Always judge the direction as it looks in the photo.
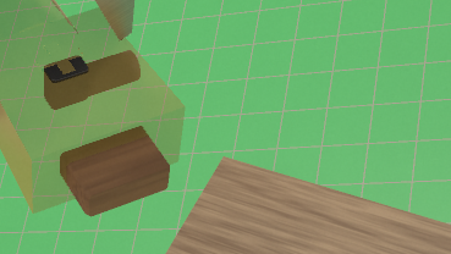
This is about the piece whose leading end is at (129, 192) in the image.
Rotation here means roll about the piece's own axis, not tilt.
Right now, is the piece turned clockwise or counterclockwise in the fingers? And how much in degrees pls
25.3° clockwise
